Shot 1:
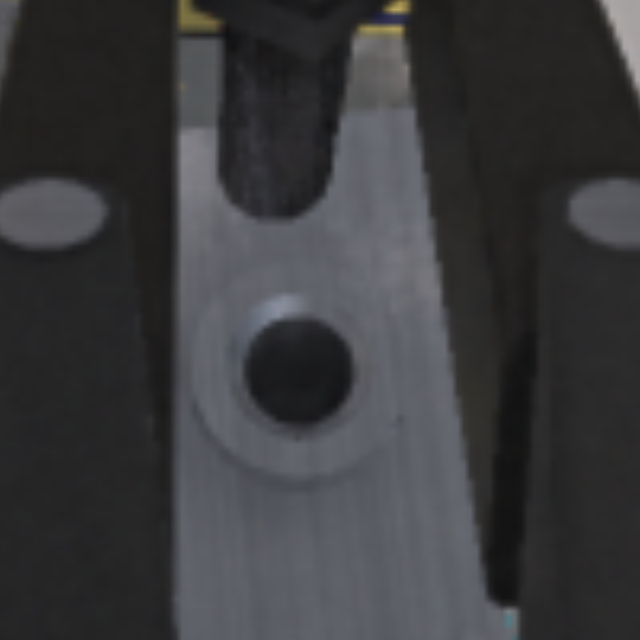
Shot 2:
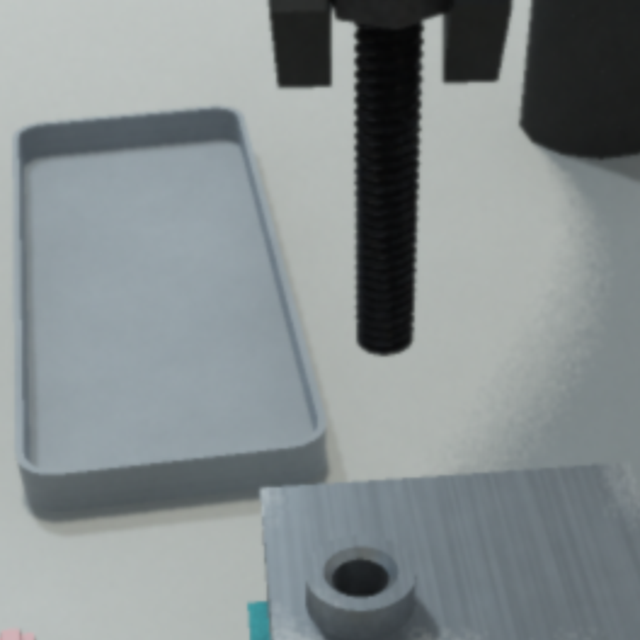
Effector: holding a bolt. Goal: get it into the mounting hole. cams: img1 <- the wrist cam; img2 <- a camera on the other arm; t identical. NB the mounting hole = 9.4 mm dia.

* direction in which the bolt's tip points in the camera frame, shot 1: [0.00, 0.44, 0.90]
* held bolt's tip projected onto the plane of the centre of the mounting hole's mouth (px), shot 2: [377, 584]
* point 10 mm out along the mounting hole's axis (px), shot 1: [302, 336]
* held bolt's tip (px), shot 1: [274, 169]
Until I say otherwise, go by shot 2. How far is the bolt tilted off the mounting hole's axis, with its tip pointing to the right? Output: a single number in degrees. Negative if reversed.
1
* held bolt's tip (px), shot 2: [384, 340]
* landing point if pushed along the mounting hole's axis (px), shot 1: [266, 329]
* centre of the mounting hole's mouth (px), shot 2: [360, 571]
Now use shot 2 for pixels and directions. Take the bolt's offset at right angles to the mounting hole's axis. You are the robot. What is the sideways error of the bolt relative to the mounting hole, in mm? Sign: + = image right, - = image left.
+3 mm
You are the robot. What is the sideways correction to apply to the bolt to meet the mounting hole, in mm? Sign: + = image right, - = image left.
-3 mm
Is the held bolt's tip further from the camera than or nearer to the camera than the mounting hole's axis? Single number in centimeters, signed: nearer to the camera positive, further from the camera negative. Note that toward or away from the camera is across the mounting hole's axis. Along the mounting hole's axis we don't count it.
0.3
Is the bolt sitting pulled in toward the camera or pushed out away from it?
Pulled in toward the camera, 3 mm.
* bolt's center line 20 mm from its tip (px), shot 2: [386, 194]
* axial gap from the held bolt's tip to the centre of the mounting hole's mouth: 4.4 cm
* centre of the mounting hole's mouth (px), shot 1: [299, 366]
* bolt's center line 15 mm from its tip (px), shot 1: [281, 96]
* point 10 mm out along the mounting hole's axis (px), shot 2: [361, 523]
